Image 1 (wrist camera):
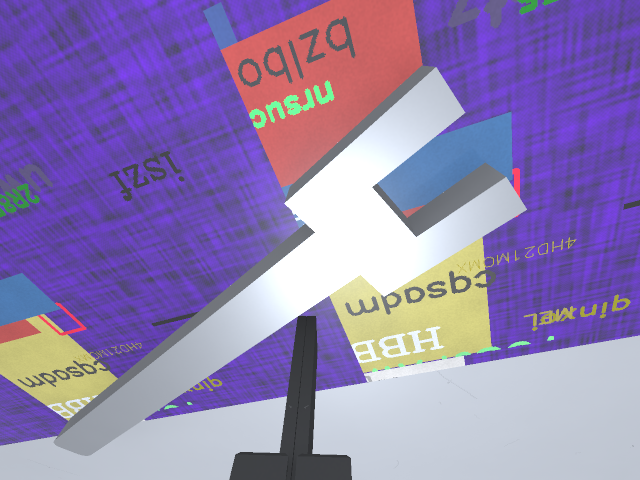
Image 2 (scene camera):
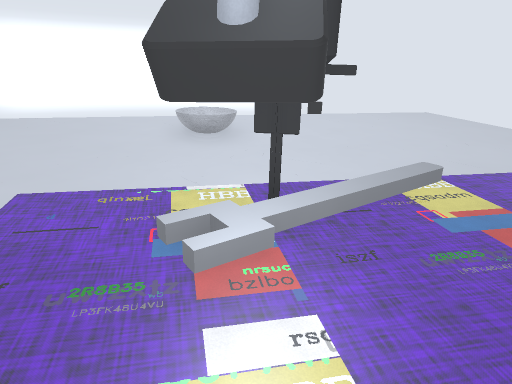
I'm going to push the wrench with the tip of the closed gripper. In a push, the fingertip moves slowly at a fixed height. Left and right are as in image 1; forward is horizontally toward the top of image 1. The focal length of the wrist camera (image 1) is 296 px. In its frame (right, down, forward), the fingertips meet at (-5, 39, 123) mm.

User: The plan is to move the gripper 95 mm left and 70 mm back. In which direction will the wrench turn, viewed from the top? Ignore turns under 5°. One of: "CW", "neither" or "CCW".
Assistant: neither
